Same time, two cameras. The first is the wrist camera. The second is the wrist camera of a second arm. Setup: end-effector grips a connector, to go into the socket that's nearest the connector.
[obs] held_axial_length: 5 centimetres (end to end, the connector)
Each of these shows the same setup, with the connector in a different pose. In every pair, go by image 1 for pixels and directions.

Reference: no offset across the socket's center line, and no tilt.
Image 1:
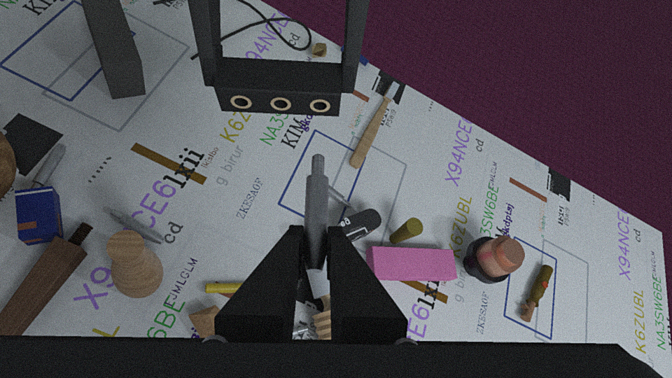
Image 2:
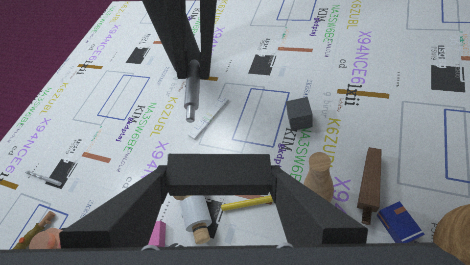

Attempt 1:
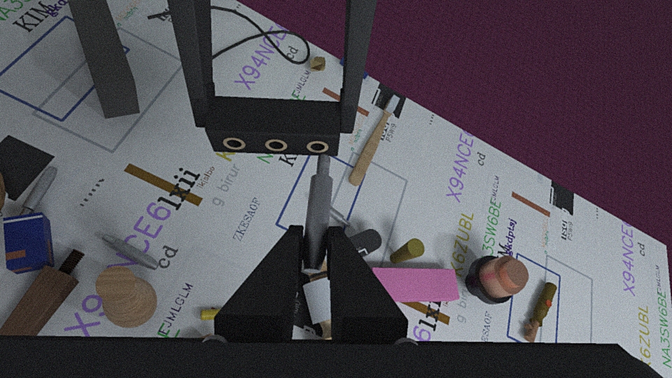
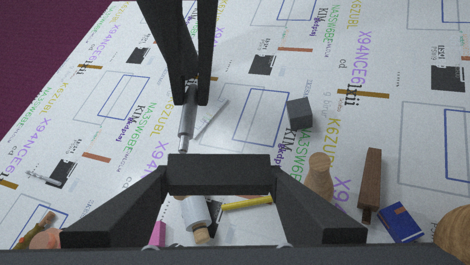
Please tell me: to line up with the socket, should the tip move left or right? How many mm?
3 mm left
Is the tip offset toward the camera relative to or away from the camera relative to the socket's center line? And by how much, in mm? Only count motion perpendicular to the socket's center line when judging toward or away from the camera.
0 mm
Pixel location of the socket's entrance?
(317, 146)
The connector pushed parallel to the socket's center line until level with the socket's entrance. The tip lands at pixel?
(324, 147)

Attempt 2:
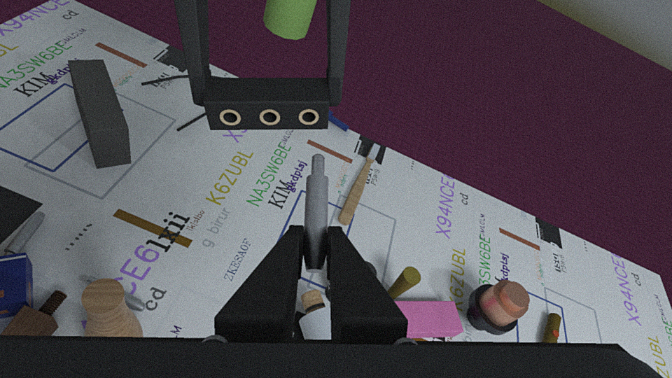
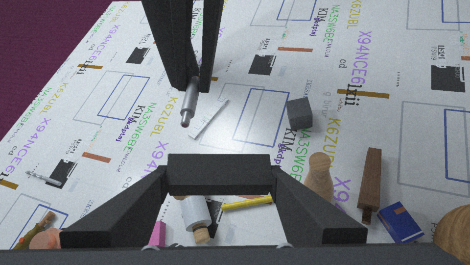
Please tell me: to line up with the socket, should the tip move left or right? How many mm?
3 mm left
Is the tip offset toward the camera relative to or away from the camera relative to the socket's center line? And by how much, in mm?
1 mm away
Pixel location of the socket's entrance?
(308, 117)
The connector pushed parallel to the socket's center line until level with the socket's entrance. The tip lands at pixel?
(316, 118)

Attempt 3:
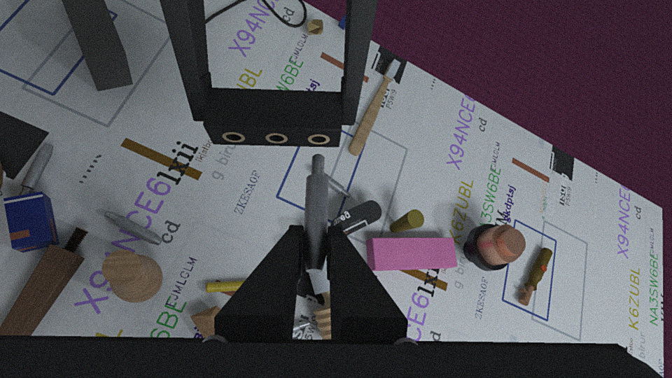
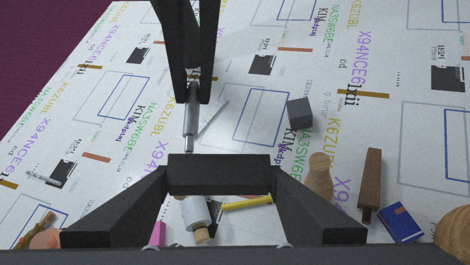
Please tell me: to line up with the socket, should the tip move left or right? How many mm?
0 mm
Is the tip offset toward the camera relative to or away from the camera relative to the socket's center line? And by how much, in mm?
4 mm away
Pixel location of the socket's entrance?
(318, 139)
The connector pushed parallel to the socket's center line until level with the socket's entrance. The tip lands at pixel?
(318, 143)

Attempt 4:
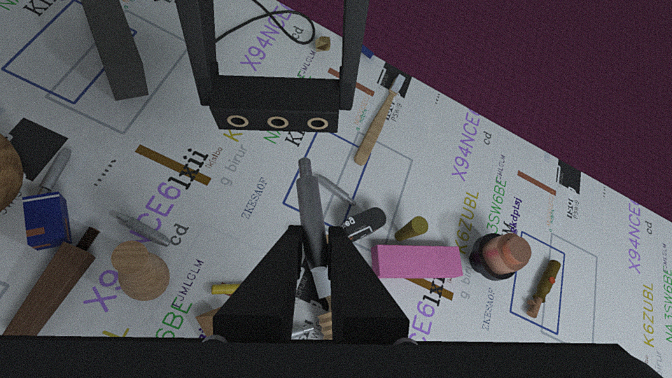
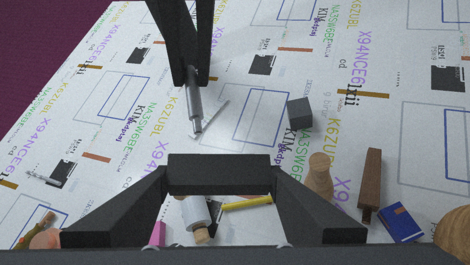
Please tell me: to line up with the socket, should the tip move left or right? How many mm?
5 mm right
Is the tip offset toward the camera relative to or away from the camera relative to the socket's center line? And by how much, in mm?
1 mm away
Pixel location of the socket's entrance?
(317, 123)
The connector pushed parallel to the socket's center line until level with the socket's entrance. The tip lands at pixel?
(305, 124)
